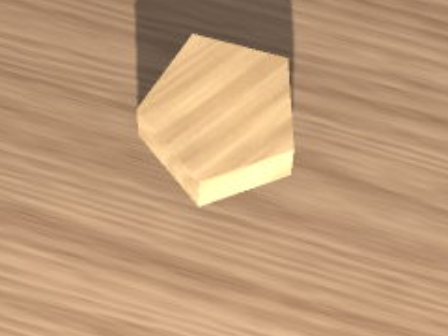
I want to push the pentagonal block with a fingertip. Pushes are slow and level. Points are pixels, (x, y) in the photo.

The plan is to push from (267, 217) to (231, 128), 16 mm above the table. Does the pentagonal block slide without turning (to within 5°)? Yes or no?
Yes
